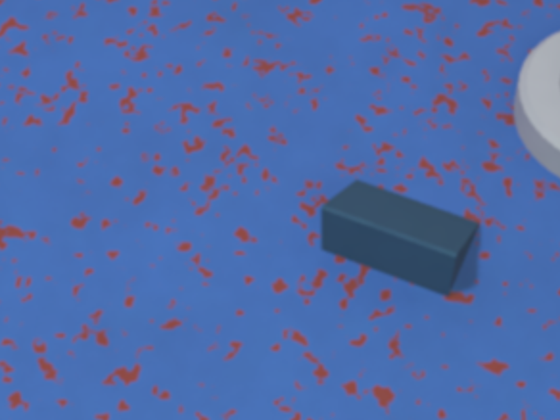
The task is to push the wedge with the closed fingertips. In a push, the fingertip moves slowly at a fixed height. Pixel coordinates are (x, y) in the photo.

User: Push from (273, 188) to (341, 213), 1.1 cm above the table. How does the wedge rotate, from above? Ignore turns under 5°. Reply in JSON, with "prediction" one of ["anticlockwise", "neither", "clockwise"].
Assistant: {"prediction": "neither"}
